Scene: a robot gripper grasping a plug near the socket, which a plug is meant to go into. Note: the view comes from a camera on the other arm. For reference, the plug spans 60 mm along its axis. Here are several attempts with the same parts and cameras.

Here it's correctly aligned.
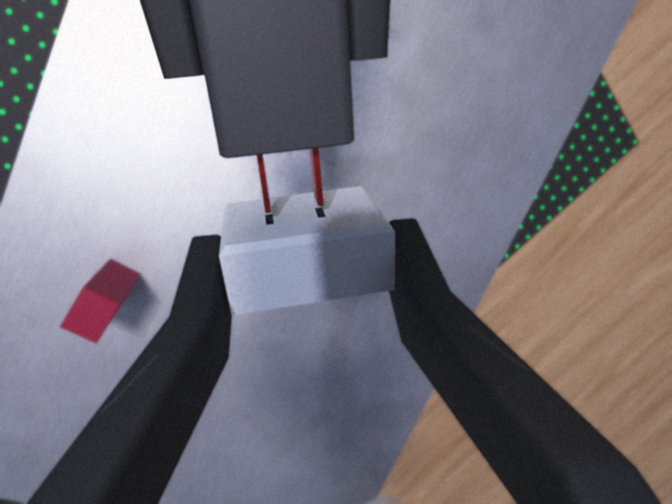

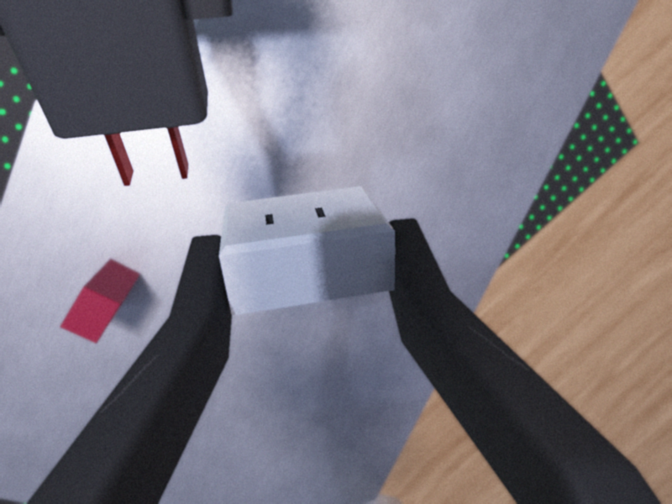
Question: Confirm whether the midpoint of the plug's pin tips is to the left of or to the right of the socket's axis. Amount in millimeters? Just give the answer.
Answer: left, 30 mm
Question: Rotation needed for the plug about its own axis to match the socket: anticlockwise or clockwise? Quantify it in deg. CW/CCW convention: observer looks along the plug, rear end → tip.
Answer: 0 degrees
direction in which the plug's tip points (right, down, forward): [0.03, 0.73, 0.68]

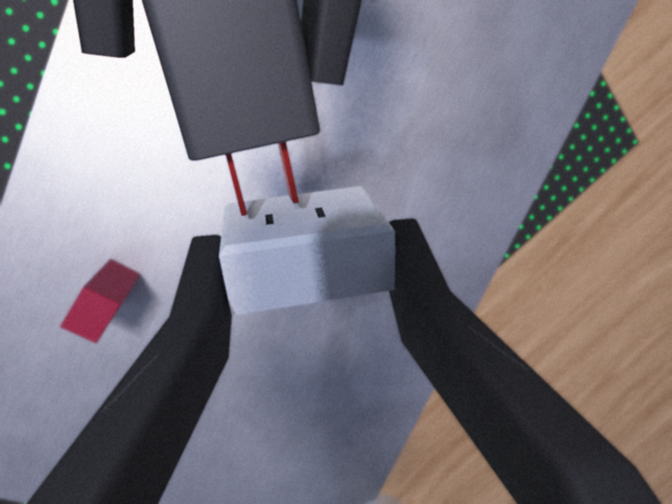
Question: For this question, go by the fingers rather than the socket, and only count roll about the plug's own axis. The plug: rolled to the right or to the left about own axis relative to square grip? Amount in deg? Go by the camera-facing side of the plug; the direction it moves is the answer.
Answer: left, 2 degrees
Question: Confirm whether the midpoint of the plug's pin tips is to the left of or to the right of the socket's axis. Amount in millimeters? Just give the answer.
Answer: left, 6 mm
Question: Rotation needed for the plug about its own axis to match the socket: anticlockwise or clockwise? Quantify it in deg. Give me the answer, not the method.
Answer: clockwise, 4 degrees
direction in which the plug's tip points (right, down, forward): [0.18, 0.91, 0.39]

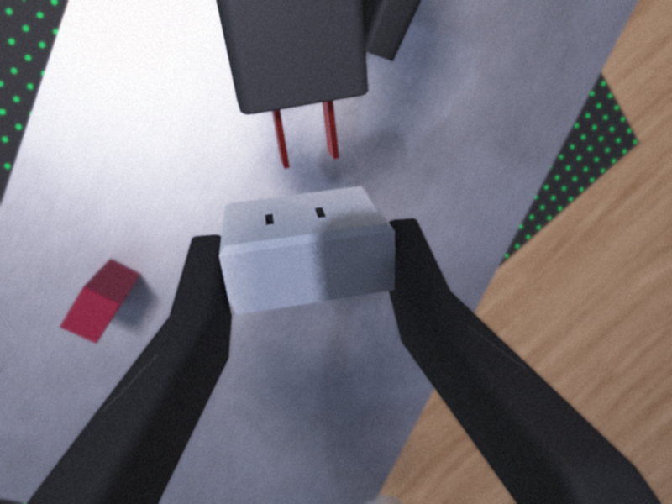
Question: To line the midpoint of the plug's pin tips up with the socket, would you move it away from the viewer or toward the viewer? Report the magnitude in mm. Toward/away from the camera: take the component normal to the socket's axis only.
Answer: toward, 9 mm
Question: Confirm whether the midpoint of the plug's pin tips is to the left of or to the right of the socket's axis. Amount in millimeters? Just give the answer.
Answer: right, 5 mm
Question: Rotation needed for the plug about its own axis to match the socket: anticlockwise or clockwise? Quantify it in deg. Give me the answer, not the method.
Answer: clockwise, 4 degrees
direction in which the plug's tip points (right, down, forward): [0.11, 0.85, 0.52]

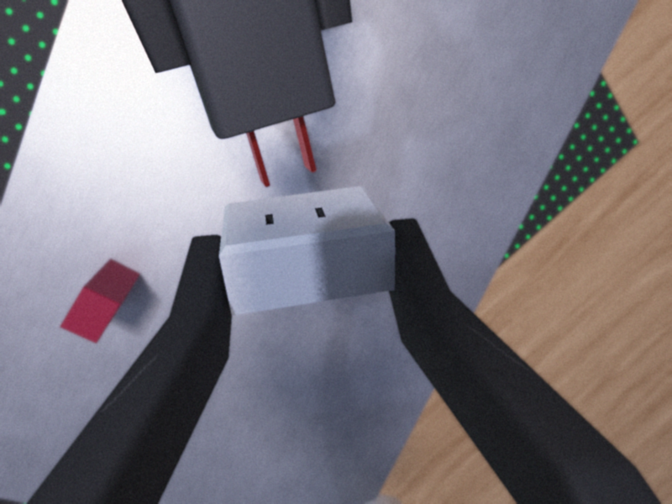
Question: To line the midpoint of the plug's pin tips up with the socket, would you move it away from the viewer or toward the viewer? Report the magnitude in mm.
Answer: toward, 11 mm
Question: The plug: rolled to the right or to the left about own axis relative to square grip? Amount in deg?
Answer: 0 degrees
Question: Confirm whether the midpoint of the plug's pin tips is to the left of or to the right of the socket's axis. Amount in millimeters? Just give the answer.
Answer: 0 mm
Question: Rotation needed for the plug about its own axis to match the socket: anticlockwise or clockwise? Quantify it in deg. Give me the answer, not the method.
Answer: clockwise, 10 degrees
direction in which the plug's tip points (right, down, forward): [0.21, 0.85, 0.47]

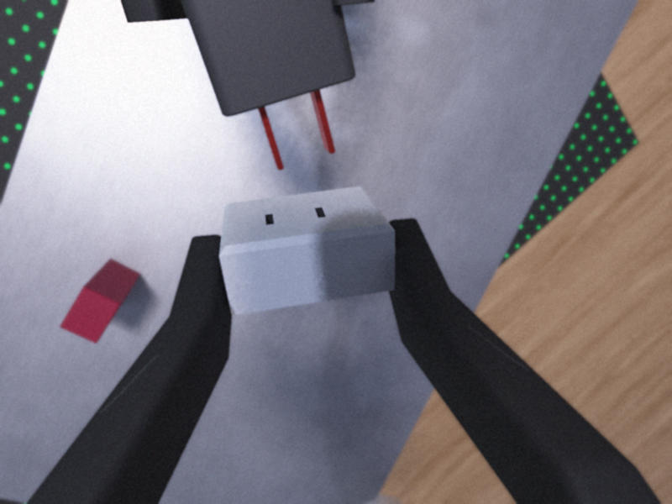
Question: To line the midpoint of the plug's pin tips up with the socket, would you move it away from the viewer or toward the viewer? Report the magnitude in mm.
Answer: toward, 2 mm
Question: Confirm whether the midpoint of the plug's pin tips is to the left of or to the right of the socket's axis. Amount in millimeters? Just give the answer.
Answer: right, 4 mm
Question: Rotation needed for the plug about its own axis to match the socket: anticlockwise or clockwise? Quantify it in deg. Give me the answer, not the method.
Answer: clockwise, 3 degrees
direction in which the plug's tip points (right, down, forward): [0.24, 0.84, 0.48]

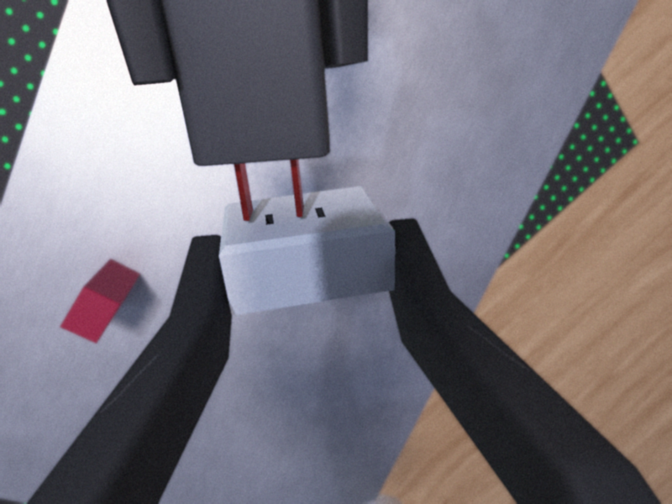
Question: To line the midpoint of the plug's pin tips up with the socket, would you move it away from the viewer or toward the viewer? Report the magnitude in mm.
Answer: away, 1 mm
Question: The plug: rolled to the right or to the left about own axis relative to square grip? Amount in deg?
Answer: left, 21 degrees
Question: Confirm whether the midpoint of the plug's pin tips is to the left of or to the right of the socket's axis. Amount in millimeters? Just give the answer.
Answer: left, 5 mm
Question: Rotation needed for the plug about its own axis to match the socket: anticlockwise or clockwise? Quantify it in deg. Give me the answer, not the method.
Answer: anticlockwise, 9 degrees
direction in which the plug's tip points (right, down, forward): [0.08, 0.88, 0.46]

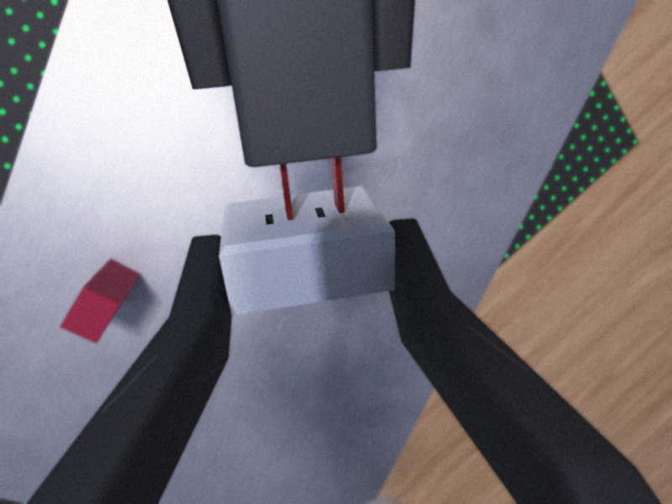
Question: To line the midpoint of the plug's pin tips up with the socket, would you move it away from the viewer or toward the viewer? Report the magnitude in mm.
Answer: 0 mm
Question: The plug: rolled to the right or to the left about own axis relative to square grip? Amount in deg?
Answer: 0 degrees
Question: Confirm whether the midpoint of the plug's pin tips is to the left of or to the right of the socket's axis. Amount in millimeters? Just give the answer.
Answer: right, 5 mm
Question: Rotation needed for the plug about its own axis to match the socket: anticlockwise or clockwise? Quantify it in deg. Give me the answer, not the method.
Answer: 0 degrees
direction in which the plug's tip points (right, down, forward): [0.08, 0.88, 0.46]
